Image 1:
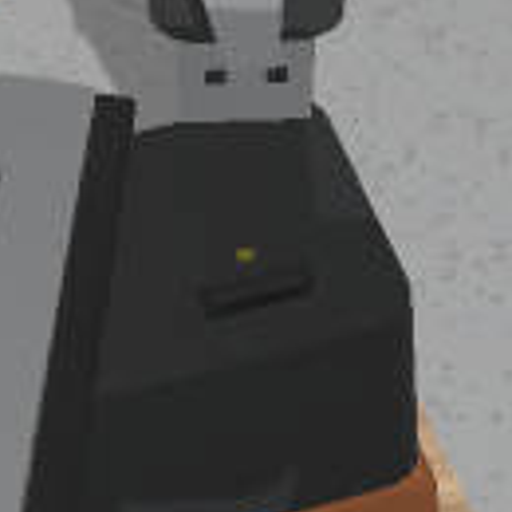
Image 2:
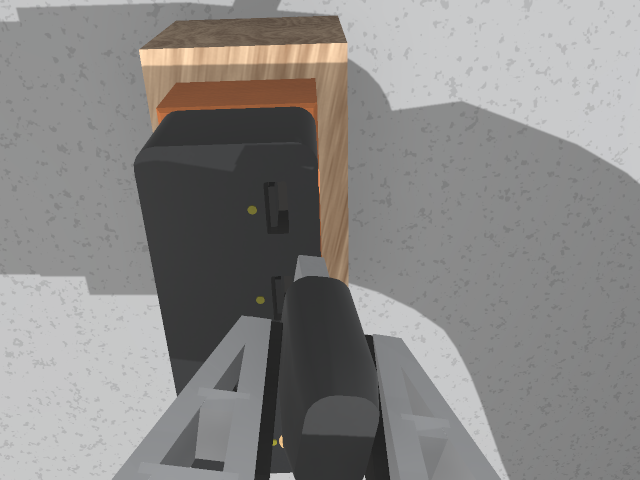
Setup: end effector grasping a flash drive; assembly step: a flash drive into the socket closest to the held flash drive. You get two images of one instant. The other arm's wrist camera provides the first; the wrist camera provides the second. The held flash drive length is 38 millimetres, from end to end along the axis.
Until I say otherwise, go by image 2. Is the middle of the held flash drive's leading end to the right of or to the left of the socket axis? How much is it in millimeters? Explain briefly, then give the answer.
Tip at (305,287), socket at (276,208)
Gap along the axis ≈ 30.2 mm
Pushed straight in, it lands at (305,210)
Its miss has a component of 28.8 px to the right
Scale that way ≈ 4.64 px/mm
Offset = 28.8 / 4.64 = 6.2 mm
Answer: 6.2 mm right
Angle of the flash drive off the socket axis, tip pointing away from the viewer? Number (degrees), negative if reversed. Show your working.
If it were straight, the flash drive would be seen about 33° from end-on
It's seen about 29° from end-on
Its tail end leans 33 - 29 = 4° toward the viewer, so its tip points away from the viewer
Answer: 4
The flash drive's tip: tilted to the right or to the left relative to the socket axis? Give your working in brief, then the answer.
Tip at (305,287)
30 mm back along its center line: (327,401)
If it were straight, that would be at (306,416)
The difference has a component of 20.0 px to the right
At about 7.94 px/mm, that's 20.0 / 7.94 = 2.5 mm
Its tail end leans asin(2.5 / 30) = 5° that way, so its tip points to the left
Answer: left
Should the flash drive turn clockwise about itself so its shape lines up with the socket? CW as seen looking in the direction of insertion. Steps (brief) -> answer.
Across its tip, its midline runs from (292,285) to (318,288)
Matched to the socket, that would run from (292,288) to (318,285)
So it's rolled about 12° clockwise
Answer: no
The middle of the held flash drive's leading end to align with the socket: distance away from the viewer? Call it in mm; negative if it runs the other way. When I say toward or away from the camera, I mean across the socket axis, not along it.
-0.2
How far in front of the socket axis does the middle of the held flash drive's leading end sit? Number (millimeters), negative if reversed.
-0.2
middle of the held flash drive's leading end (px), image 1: (243,105)
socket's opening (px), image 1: (259,290)
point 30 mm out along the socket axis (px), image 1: (233,65)
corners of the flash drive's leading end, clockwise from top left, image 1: (176,90), (307,85), (311,120), (178,124)
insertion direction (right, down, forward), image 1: [0.05, 0.84, 0.54]
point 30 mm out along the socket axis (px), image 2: (269,283)
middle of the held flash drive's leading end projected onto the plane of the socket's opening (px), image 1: (269,332)
